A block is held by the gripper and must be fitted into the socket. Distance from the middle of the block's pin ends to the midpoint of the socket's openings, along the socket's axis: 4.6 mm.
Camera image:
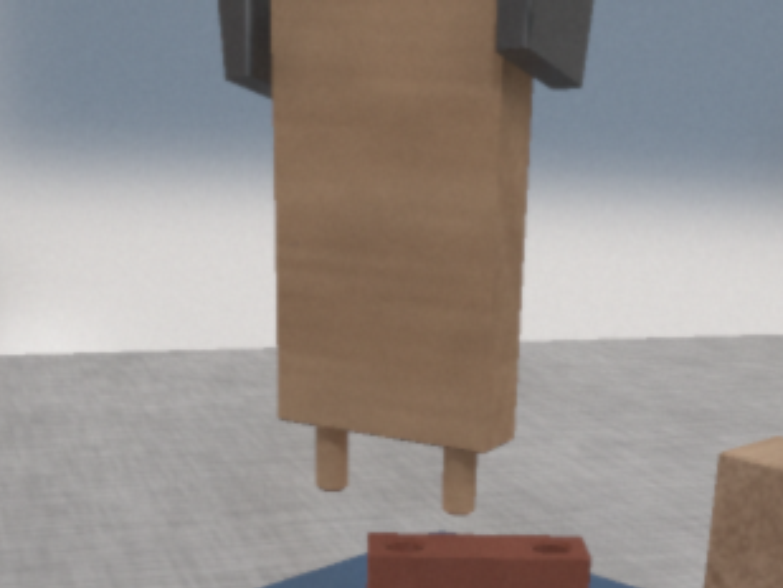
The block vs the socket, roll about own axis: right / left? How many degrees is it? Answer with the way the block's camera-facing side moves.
Left, 30 degrees
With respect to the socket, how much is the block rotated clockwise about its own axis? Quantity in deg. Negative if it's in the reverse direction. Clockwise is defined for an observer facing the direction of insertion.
30
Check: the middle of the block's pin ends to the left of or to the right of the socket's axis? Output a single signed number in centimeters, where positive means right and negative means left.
-1.30
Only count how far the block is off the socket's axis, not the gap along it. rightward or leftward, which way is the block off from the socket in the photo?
leftward
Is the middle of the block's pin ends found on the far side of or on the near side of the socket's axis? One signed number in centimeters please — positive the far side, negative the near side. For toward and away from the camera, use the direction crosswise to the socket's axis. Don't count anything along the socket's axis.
0.69
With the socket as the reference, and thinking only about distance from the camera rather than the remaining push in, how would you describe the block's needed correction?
Closer to the camera
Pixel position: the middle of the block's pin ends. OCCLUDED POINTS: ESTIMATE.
(393, 499)
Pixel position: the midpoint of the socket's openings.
(478, 545)
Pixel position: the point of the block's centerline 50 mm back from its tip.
(399, 155)
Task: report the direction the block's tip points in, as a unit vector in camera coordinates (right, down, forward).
[-0.05, 0.93, 0.36]
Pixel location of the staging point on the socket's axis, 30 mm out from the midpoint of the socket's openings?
(486, 345)
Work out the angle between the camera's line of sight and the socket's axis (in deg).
71 degrees
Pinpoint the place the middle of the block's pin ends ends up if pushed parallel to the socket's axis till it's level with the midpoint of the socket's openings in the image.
(393, 528)
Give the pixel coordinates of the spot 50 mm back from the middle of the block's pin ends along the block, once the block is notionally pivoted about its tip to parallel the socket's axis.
(399, 155)
